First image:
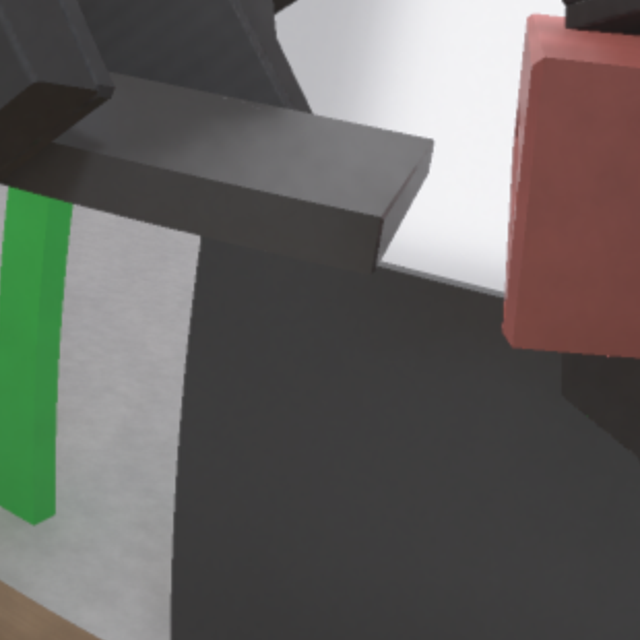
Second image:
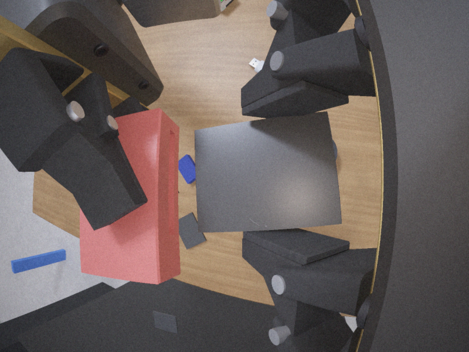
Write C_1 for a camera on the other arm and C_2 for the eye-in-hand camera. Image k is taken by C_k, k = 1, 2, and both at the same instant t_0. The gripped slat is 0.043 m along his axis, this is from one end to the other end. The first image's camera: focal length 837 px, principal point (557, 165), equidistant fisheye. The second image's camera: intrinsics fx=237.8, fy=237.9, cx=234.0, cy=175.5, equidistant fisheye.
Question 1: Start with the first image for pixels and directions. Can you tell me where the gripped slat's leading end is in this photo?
(412, 191)
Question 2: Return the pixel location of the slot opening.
(515, 152)
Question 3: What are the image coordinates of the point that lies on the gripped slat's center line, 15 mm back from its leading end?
(227, 151)
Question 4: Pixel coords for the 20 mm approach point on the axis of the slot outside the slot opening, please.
(259, 125)
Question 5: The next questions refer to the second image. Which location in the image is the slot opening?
(171, 181)
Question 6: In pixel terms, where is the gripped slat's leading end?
(197, 180)
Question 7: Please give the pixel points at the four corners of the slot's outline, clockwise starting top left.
(170, 129), (175, 133), (174, 234), (168, 234)
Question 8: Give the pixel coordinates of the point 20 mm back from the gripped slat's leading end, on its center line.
(259, 174)
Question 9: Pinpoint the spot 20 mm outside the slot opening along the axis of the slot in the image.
(233, 176)
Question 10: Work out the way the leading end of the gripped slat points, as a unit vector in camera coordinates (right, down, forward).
[-0.96, 0.10, 0.26]
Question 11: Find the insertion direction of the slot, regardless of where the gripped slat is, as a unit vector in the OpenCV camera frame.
[-0.98, 0.08, 0.16]
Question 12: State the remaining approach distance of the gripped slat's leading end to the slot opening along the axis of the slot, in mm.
7.6 mm
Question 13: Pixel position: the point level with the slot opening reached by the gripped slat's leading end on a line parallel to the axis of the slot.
(176, 182)
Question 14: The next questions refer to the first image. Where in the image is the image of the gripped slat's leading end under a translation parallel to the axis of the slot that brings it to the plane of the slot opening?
(510, 201)
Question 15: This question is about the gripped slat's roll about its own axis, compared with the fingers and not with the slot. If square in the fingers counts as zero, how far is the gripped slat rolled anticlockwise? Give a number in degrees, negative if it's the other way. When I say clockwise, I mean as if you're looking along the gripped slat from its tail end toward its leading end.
-9
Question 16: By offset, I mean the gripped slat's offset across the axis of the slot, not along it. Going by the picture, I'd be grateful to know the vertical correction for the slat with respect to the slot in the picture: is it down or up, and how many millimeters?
Up, 3.7 mm
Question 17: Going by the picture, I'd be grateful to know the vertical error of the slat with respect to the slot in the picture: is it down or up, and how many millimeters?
Down, 3.7 mm
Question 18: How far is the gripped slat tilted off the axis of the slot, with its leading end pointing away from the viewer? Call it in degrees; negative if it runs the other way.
1
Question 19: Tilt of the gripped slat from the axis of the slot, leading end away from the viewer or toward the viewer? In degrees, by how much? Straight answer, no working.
1° away
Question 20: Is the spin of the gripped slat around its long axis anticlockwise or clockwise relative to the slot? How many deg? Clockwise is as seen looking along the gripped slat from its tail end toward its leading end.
3° anticlockwise
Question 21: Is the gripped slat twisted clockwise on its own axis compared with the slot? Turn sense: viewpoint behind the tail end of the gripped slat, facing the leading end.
No
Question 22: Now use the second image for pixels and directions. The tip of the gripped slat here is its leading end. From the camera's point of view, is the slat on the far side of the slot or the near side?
The far side
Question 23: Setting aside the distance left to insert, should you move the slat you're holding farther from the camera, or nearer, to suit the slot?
Nearer
